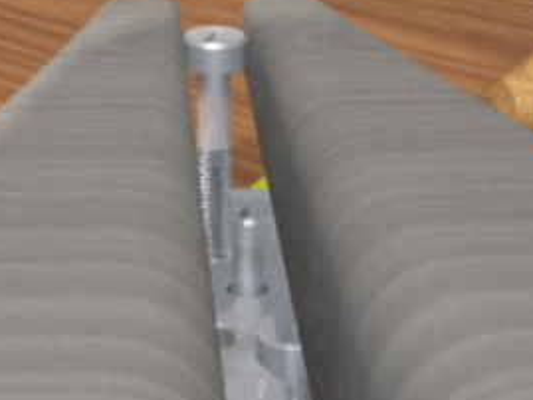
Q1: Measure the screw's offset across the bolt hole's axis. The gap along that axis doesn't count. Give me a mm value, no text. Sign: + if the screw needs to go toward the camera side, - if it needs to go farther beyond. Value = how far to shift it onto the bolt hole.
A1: 3.6
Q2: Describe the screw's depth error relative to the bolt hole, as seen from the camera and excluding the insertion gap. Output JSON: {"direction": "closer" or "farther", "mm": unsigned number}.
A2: {"direction": "farther", "mm": 3.6}
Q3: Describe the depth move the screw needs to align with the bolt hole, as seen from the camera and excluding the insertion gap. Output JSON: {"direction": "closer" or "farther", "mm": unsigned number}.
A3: {"direction": "closer", "mm": 3.6}
